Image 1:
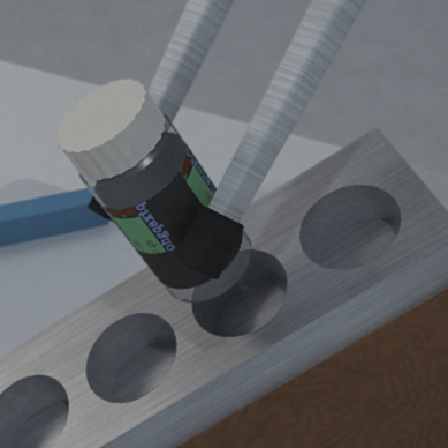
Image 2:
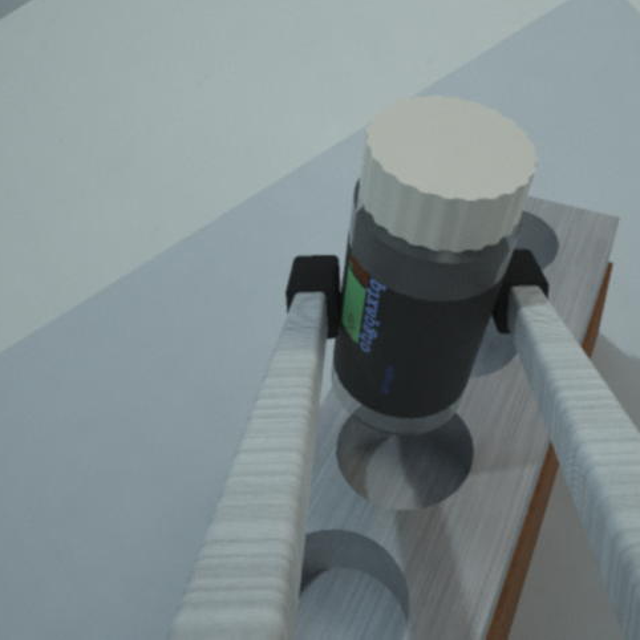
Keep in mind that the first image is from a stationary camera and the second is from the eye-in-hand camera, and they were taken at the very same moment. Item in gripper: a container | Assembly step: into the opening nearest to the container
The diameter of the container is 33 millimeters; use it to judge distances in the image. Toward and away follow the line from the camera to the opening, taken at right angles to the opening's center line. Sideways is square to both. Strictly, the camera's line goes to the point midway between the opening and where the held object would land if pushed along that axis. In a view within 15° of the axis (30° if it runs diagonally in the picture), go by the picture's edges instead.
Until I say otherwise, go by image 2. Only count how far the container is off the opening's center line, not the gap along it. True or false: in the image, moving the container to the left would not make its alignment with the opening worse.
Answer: False
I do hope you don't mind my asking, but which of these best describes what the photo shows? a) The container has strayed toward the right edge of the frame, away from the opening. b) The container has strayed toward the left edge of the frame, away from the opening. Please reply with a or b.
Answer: b
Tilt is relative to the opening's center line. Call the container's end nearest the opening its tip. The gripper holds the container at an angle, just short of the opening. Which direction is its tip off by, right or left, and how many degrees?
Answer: Left, 8 degrees
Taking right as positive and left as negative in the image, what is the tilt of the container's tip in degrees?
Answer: -8°
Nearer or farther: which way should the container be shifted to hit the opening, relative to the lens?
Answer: Nearer
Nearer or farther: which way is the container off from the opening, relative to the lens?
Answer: Farther
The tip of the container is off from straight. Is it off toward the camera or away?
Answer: away
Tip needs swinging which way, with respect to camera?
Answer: Toward the camera.
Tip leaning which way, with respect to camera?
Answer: Away from the camera.
